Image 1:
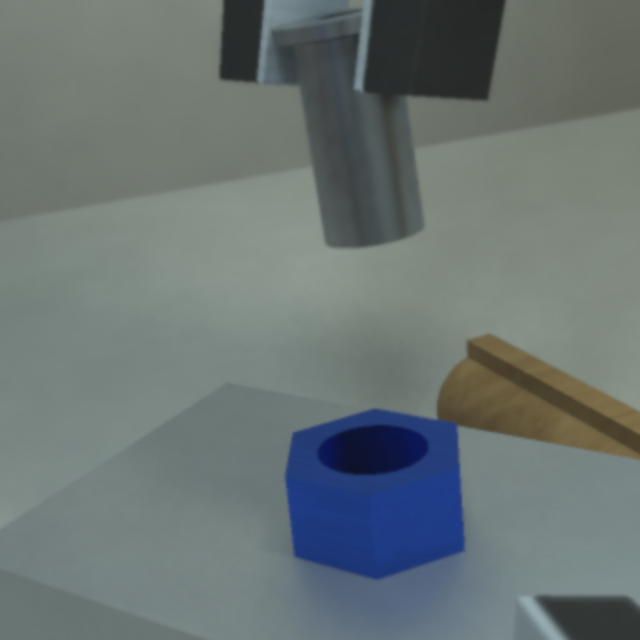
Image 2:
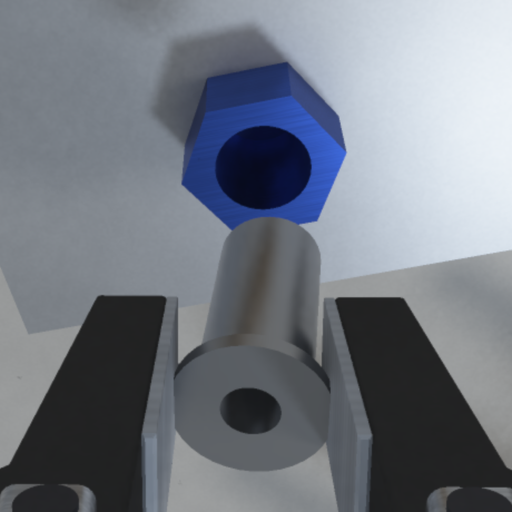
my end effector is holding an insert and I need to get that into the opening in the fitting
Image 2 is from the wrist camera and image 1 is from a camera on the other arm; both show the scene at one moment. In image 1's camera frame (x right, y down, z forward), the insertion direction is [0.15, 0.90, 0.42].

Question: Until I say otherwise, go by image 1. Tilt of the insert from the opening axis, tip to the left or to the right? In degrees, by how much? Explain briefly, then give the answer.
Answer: Tip at [374, 234]
20 mm back along its center line: [352, 88]
If it were straight, that would be at [363, 89]
The difference has a component of 10.9 px to the left
At about 7.71 px/mm, that's 10.9 / 7.71 = 1.4 mm
Its back end leans asin(1.4 / 20) = 4° that way, so its tip points to the right
So: 4° right
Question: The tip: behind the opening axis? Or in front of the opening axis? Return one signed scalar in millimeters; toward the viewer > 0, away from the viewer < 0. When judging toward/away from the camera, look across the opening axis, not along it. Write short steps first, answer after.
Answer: Image 1: tip at [374, 234], opening at [372, 449]
Image 2: tip at [270, 259], opening at [263, 168]
Let g be the gap along the axis, d the offset away from image 1's camera, and s the offset to the right in image 1
s ≈ 2.8 mm
In image 1 it looks 29.5 mm out along the axis: 0.89 g + 0.45 d = 29.5
In image 2 it looks 12.4 mm out along the axis: 0.5 g - 0.65 d - 0.58 s = 12.4
Solving: g = 31.7 mm, d = 2.8 mm
So: -2.8
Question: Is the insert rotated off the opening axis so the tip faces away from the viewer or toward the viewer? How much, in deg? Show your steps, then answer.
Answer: If it were straight, the insert would be seen about 72° from end-on
It's seen about 77° from end-on
Its back end leans 77 - 72 = 5° away from the viewer, so its tip points toward the viewer
So: 5° toward
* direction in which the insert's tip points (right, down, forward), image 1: [0.21, 0.92, 0.32]
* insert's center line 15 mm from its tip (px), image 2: [261, 327]
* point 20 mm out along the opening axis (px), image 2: [267, 234]
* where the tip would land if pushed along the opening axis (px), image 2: [264, 148]
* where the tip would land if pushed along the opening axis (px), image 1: [391, 439]
